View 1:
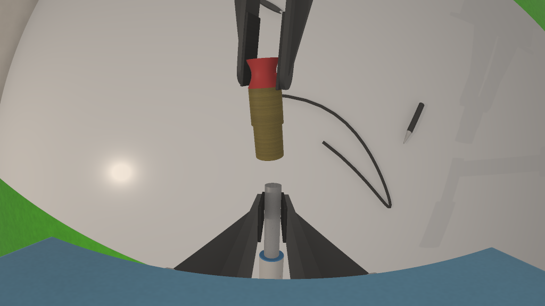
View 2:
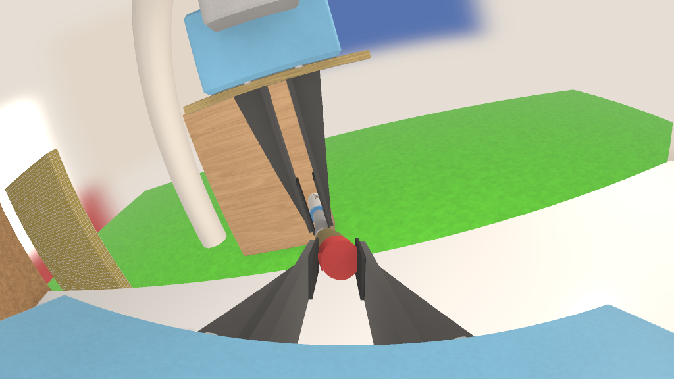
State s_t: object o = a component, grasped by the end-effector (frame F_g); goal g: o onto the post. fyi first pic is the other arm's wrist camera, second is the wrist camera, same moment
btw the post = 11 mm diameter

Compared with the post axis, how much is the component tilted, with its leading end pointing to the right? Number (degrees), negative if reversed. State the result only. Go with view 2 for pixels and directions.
-4
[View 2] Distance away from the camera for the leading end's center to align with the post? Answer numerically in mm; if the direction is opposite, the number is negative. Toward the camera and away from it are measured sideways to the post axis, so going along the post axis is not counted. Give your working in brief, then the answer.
View 2: leading end at (327, 240), post at (323, 235)
View 1: leading end at (269, 155), post at (273, 185)
Let g be the gap along the axis, d the offset away from view 2's camera, and s the offset to the right in view 2
s ≈ 2.2 mm
In view 2 it looks 3.9 mm out along the axis: 0.35 g + 0.94 d - 0.01 s = 3.9
In view 1 it looks 18.1 mm out along the axis: 0.95 g + 0.3 d + 0.03 s = 18.1
Solving: g = 20.0 mm, d = -3.3 mm
Answer: 3.3
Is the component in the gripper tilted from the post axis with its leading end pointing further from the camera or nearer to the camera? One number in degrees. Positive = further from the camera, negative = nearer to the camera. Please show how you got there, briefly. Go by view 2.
Leading end at (327, 240)
50 mm back along its center line: (338, 256)
If it were straight, that would be at (335, 275)
The difference has a component of 16.7 px nearer to the camera
At about 1.73 px/mm, that's 16.7 / 1.73 = 9.7 mm
Its rear end leans asin(9.7 / 50) = 11° that way, so its leading end points further from the camera
Answer: 11
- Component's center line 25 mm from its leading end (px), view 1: (266, 116)
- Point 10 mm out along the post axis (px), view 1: (273, 170)
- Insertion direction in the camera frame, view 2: [-0.12, -0.19, 0.97]
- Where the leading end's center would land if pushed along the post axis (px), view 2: (325, 230)
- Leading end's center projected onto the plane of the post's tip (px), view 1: (269, 186)
